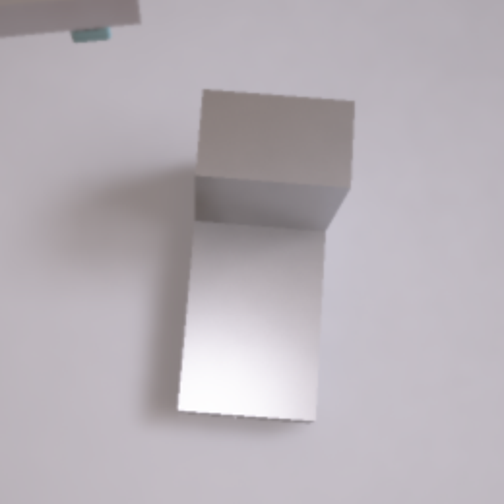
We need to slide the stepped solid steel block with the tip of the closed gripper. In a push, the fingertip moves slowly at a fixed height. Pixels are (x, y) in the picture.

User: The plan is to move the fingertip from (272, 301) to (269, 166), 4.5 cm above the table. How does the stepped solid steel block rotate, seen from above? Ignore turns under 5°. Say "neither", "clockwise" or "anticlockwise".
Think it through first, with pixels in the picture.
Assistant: In the picture, it goes mostly up.
The center of mass is at (261, 229). Projected to the push's height, it's at (268, 205).
The push's line passes through the center of mass.
Pushing up, through the center of mass, slides it with almost no turn.
Answer: neither
